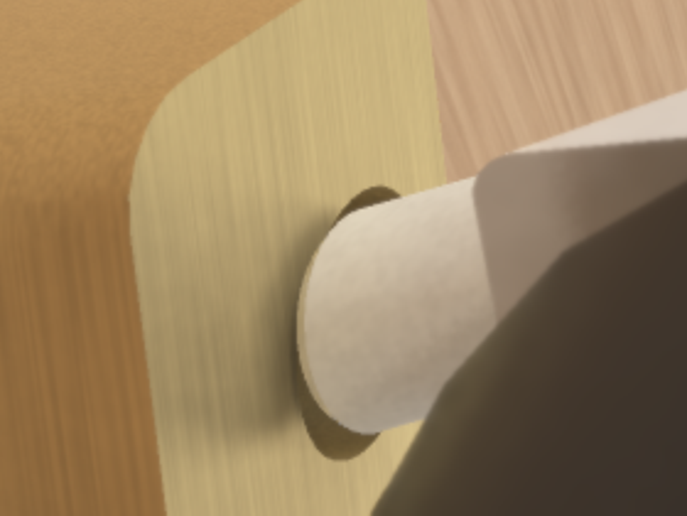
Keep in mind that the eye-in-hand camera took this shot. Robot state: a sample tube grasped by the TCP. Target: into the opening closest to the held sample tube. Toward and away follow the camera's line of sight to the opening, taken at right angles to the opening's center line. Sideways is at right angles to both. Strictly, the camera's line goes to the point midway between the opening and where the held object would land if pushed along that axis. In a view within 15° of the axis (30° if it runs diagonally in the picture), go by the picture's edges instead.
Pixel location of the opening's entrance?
(365, 318)
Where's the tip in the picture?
(358, 321)
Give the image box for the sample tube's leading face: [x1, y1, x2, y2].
[297, 223, 413, 425]
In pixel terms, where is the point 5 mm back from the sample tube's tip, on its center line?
(429, 301)
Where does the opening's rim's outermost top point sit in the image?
(381, 185)
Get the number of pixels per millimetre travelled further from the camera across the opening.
7.0
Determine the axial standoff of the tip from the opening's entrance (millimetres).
1.5
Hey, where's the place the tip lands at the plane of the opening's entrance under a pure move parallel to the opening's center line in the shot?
(336, 323)
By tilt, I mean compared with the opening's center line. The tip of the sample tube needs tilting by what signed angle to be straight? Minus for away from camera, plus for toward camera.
+8°
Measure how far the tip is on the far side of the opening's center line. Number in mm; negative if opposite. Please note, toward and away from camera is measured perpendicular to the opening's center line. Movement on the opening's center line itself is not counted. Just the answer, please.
-4.0
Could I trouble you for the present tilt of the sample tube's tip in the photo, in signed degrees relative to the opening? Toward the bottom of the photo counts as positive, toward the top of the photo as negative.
+10°
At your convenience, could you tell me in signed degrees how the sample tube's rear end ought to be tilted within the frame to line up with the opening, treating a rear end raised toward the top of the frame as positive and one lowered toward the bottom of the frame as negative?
-10°
